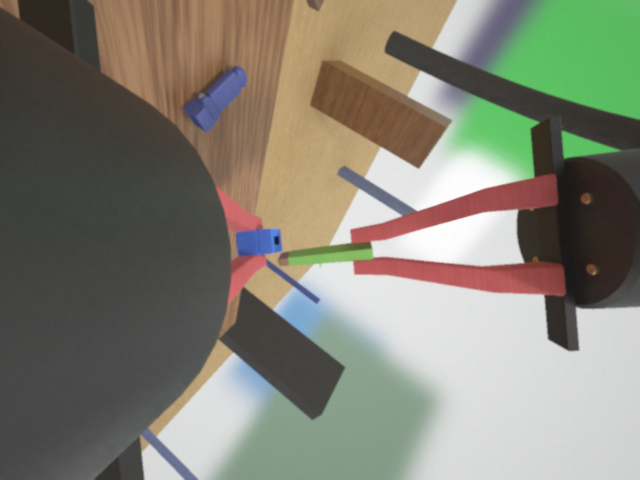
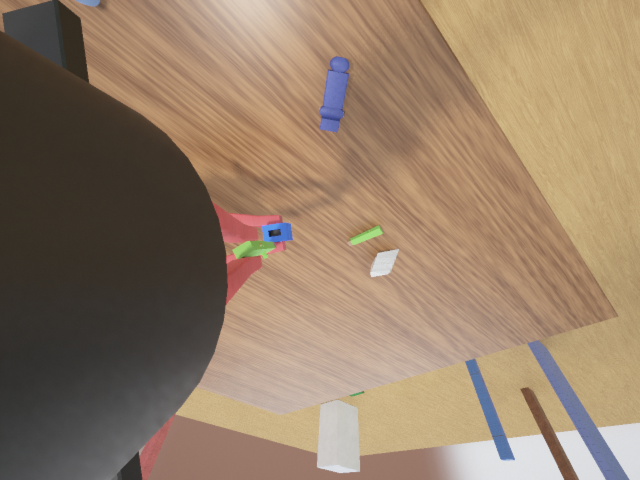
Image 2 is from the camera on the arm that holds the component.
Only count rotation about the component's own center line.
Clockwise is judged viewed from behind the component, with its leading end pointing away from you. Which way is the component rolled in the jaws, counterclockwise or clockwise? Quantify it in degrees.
counterclockwise, 22°
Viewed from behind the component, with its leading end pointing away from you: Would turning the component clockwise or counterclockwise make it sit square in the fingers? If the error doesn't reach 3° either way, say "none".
clockwise
